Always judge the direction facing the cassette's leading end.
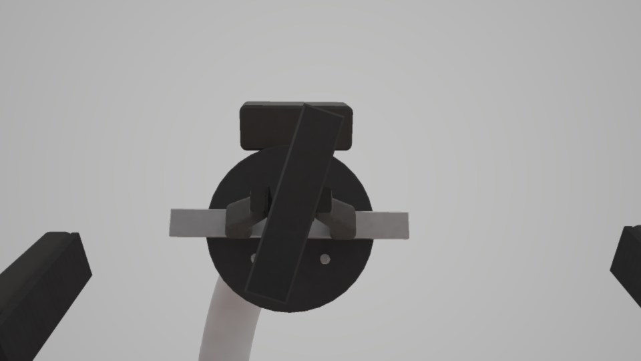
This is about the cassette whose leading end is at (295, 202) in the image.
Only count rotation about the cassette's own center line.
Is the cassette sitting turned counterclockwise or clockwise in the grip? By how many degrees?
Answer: clockwise, 17°
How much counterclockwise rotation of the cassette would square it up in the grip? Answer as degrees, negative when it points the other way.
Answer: 17
